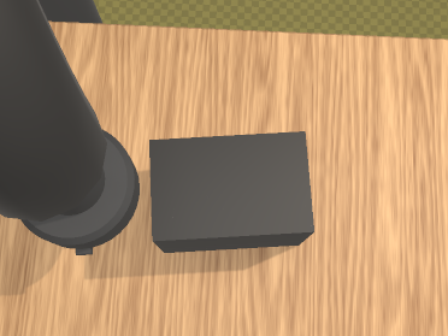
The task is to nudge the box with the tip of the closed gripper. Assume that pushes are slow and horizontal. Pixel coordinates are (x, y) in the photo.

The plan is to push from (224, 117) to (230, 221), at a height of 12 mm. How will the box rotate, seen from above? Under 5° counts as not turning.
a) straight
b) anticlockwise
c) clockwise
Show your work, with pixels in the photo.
In the photo, it goes mostly down.
The center of mass is at (229, 196). Projected to the push's height, it's at (229, 203).
The push's line passes through the center of mass.
Pushing down, through the center of mass, slides it with almost no turn.
Answer: a
